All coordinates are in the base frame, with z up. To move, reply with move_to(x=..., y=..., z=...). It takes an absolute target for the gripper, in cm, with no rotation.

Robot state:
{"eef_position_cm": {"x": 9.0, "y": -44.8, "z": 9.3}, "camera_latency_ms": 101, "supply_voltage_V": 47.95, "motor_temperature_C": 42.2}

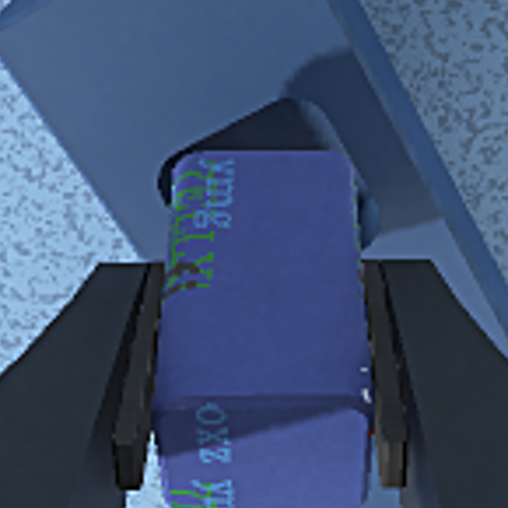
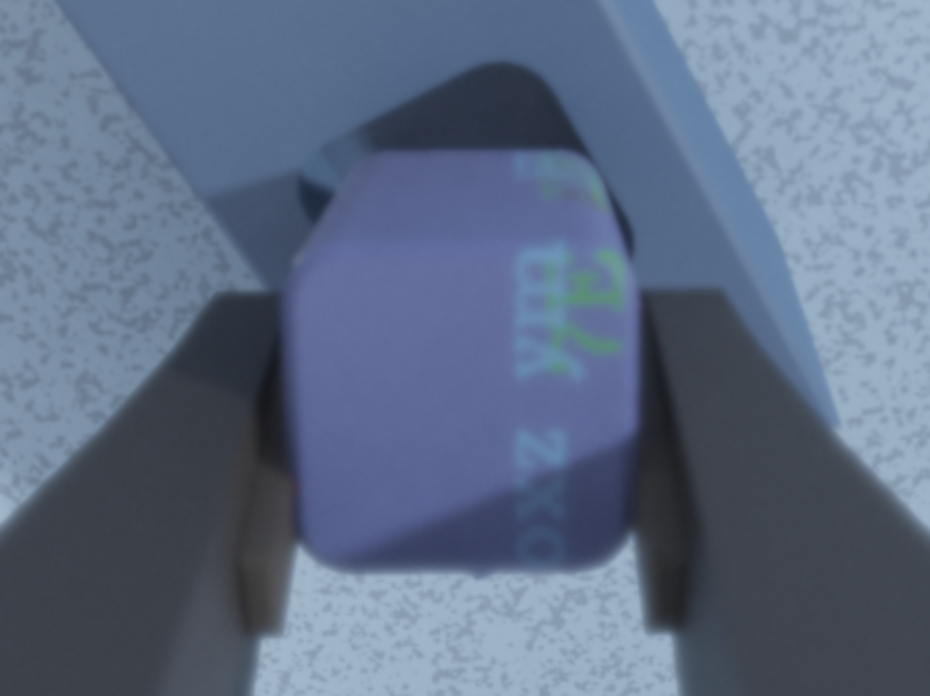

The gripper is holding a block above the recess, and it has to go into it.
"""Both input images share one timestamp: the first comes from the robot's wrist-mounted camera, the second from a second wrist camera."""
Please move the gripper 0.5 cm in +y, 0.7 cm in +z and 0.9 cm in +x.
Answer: move_to(x=9.9, y=-44.3, z=10.0)
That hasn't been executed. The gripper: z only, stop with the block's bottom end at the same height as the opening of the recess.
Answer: move_to(x=9.0, y=-44.8, z=8.7)
